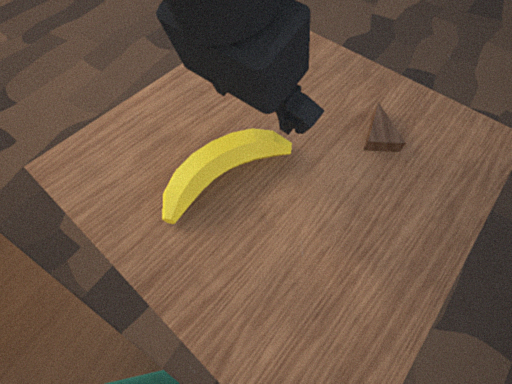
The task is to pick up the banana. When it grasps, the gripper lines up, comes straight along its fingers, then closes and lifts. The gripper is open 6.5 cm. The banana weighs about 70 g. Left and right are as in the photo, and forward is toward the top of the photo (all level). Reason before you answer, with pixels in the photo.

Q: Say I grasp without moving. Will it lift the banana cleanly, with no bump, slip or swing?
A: Open fingertips: (228, 91) and (284, 124)
Their height above the table: 3.6 cm
Way in: clear.
Between the pads: nothing. They close 1.2 cm short of it.
Answer: No
